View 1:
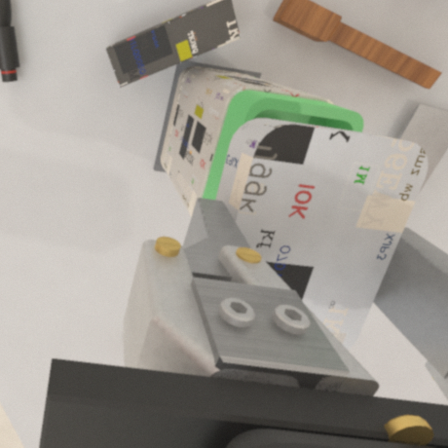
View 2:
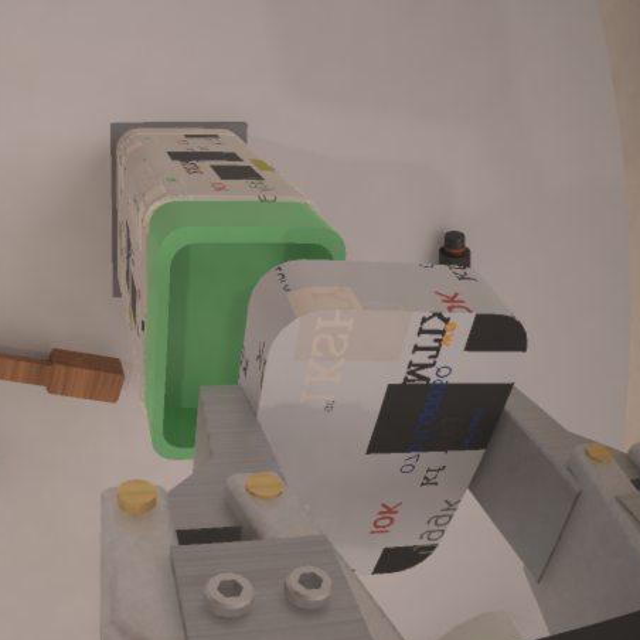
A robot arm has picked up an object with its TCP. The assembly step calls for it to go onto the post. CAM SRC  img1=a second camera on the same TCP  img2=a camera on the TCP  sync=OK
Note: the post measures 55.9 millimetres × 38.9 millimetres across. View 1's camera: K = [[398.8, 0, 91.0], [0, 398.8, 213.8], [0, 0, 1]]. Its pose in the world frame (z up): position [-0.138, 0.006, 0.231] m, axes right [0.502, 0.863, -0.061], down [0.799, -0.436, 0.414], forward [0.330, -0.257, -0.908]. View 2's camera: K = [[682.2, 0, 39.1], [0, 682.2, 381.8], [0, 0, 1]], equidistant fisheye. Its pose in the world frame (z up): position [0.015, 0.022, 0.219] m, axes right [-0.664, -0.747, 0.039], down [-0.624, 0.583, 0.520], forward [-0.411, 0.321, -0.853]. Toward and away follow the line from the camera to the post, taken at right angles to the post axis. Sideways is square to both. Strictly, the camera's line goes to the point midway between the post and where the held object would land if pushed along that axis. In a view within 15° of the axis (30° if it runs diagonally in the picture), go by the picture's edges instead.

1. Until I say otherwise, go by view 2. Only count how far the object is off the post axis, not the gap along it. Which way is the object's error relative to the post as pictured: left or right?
Right
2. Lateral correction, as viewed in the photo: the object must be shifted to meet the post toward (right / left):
Left
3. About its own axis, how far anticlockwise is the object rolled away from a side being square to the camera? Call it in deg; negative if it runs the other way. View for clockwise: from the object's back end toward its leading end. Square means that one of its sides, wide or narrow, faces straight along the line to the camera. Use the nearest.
-30
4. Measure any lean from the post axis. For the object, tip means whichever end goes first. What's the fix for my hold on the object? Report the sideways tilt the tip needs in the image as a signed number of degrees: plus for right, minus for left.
-5°
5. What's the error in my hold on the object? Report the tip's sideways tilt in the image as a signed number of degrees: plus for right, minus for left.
5°
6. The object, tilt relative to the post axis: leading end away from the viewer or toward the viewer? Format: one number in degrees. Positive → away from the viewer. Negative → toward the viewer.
-4
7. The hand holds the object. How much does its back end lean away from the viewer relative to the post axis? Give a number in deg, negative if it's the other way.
4
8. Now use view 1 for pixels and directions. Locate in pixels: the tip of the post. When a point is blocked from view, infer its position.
(281, 186)
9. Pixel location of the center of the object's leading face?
(281, 232)
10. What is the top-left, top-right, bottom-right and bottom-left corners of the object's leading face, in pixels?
(236, 113), (390, 136), (317, 329), (185, 317)
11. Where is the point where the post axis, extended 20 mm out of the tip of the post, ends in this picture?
(311, 210)
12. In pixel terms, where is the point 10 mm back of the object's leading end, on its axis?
(301, 247)
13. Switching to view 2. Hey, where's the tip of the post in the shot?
(246, 352)
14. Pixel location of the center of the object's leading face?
(347, 411)
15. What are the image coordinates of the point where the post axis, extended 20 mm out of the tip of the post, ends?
(269, 405)
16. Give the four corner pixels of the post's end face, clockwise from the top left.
(159, 226), (349, 228), (310, 454), (150, 460)
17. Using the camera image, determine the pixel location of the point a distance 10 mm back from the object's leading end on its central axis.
(363, 450)
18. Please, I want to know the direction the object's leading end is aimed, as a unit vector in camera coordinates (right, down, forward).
[0.07, -0.62, 0.78]
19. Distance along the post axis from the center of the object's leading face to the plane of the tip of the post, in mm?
29.2 mm
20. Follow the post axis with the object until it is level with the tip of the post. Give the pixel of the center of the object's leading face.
(301, 334)
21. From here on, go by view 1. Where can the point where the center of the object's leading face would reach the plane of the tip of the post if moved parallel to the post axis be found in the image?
(244, 193)
